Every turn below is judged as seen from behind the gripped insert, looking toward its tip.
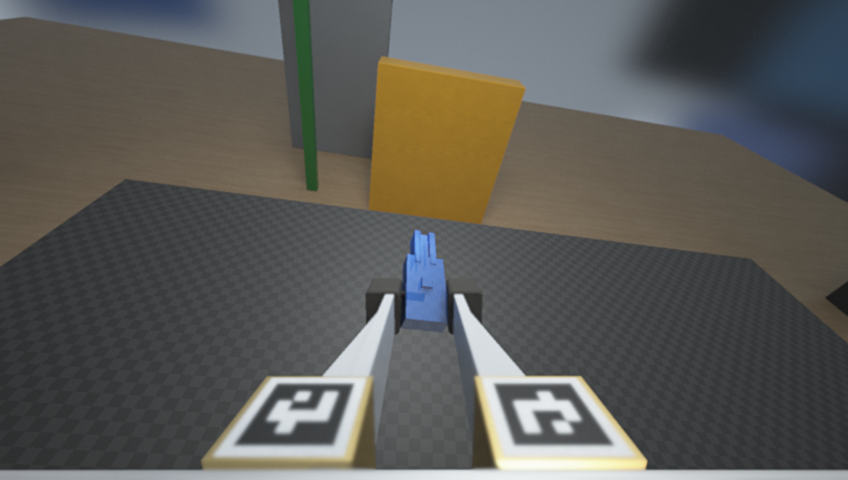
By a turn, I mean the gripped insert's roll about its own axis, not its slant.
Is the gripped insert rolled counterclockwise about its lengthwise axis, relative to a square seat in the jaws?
no

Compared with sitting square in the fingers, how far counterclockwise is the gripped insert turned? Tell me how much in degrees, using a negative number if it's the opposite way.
-16.4
